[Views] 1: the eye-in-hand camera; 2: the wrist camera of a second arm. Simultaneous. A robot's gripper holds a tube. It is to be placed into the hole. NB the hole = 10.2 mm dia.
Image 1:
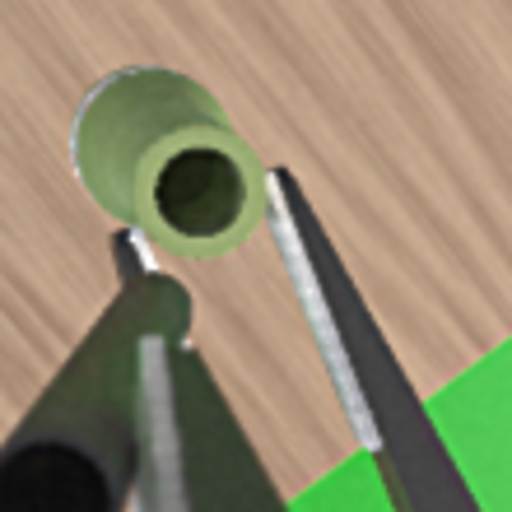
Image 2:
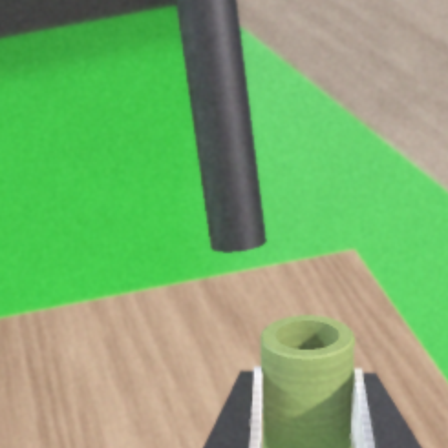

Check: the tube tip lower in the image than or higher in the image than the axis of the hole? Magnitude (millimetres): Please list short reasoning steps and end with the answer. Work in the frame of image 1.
Tip at [153, 310], hole at [200, 192]
Gap along the axis ≈ 18.7 mm
Pushed straight in, it lands at [137, 285]
Its miss has a component of 93.4 px down in the image
Scale that way ≈ 9.02 px/mm
Offset = 93.4 / 9.02 = 10.4 mm
So: Lower, 10.4 mm
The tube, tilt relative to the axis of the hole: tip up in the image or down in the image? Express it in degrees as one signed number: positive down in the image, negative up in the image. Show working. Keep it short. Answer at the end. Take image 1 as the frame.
Tip at [153, 310]
50 mm back along its center line: [129, 355]
If it were straight, that would be at [208, 394]
The difference has a component of 38.3 px up in the image
At about 11.42 px/mm, that's 38.3 / 11.42 = 3.4 mm
Its back end leans asin(3.4 / 50) = 4° that way, so its tip points down in the image
So: 4
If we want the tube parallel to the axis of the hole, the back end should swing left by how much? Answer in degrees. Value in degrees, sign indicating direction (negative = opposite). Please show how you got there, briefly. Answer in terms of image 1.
Tip at [153, 310]
50 mm back along its center line: [129, 355]
If it were straight, that would be at [208, 394]
The difference has a component of 78.9 px left
At about 11.54 px/mm, that's 78.9 / 11.54 = 6.8 mm
Its back end leans asin(6.8 / 50) = 8° that way, so its tip points right
So: -8
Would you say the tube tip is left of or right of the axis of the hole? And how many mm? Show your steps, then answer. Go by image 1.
Tip at [153, 310], hole at [200, 192]
Gap along the axis ≈ 18.7 mm
Pushed straight in, it lands at [137, 285]
Its miss has a component of 61.5 px left
Scale that way ≈ 9.06 px/mm
Offset = 61.5 / 9.06 = 6.8 mm
So: Left, 6.8 mm
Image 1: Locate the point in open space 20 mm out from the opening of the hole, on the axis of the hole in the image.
[221, 212]
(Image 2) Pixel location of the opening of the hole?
[307, 334]
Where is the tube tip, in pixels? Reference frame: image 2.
[238, 244]
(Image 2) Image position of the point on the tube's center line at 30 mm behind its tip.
[210, 35]
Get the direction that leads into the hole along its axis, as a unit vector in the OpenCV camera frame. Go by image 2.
[0.01, 0.89, 0.45]
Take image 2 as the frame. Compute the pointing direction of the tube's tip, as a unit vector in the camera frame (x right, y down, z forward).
[0.11, 0.93, 0.35]
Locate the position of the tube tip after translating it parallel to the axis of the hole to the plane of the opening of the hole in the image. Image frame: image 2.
[242, 356]
